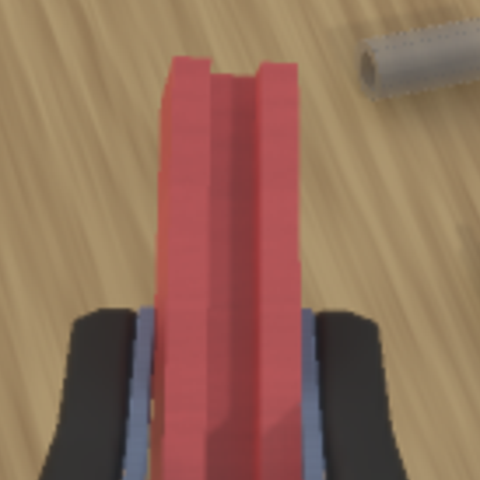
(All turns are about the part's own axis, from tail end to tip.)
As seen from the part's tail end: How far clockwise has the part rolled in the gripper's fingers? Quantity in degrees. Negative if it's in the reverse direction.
8.2
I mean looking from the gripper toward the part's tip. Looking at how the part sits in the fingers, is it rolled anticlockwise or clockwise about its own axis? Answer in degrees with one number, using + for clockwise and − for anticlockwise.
8.2
